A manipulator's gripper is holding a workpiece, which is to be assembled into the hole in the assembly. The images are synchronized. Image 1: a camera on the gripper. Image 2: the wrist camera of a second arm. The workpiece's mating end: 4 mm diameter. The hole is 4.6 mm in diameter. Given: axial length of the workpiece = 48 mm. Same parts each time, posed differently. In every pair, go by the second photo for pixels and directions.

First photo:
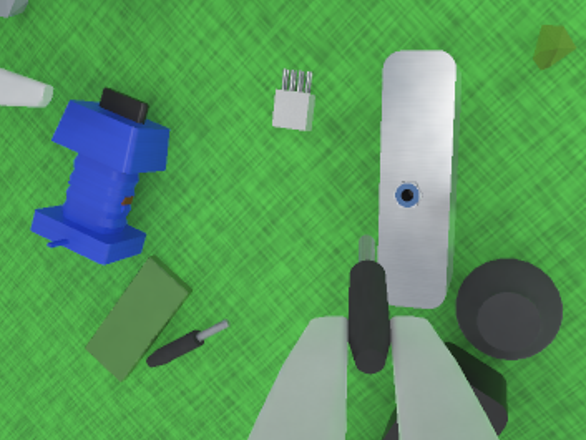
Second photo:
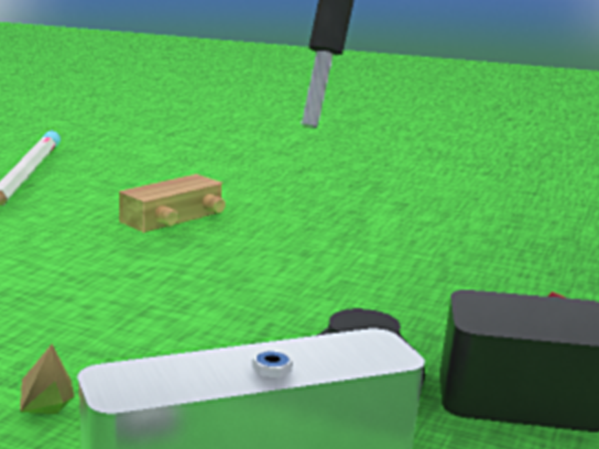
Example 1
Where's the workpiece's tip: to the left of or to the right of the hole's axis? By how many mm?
5.6 mm right

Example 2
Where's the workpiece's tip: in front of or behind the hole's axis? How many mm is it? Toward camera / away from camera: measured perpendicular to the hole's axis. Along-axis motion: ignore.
1.7 mm behind
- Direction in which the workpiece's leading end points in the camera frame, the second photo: [-0.20, 0.97, 0.13]

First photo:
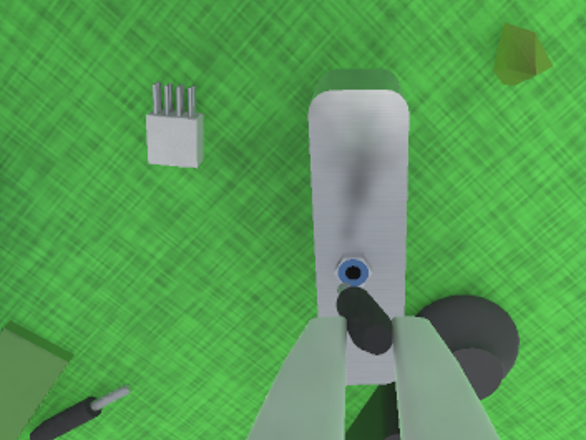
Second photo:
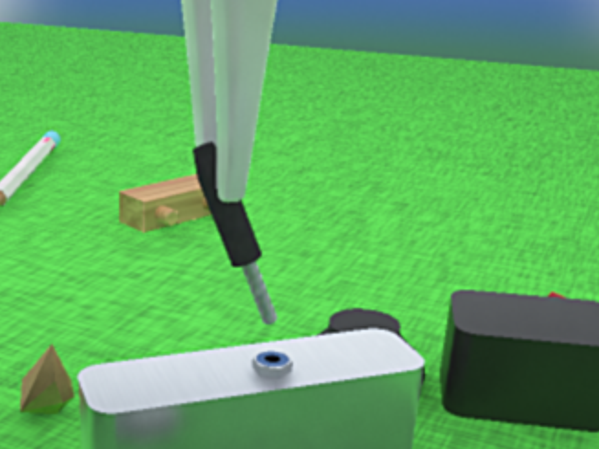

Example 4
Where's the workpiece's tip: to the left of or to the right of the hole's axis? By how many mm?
0.9 mm left

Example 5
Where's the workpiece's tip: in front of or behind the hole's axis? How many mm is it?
2.7 mm in front
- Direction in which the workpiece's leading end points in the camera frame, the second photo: [0.37, 0.86, 0.36]
